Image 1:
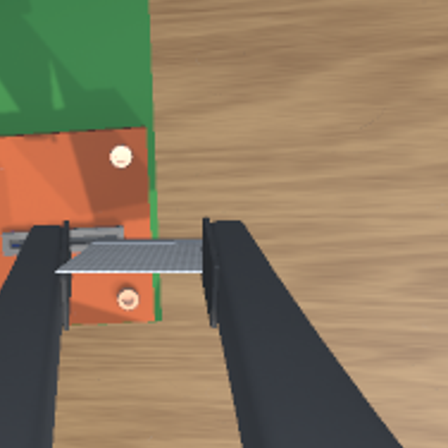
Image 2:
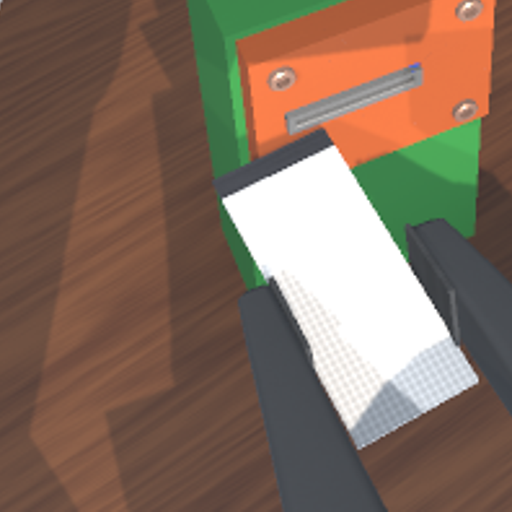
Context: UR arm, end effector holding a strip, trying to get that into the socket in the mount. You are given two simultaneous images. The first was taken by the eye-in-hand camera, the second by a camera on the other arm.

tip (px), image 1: (149, 240)
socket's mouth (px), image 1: (63, 241)
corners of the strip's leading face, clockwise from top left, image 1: (98, 238), (202, 238), (202, 241), (98, 242)
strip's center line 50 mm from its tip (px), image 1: (128, 271)
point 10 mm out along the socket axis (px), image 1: (60, 251)
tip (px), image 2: (268, 154)
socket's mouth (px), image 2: (356, 101)
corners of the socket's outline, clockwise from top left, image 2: (297, 121), (414, 77), (414, 82), (297, 127)
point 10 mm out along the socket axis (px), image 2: (379, 146)
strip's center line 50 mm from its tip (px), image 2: (418, 412)
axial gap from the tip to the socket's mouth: 4 mm
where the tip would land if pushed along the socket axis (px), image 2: (260, 138)
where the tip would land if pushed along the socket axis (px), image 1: (149, 236)
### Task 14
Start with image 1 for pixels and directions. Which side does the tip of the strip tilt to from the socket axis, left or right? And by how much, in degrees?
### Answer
right, 6°
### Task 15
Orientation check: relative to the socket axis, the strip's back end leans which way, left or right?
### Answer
left
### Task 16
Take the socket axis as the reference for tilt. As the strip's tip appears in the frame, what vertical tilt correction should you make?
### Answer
Tip tilted up
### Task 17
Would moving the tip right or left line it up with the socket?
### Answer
left
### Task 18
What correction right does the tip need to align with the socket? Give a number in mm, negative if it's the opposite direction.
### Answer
-18
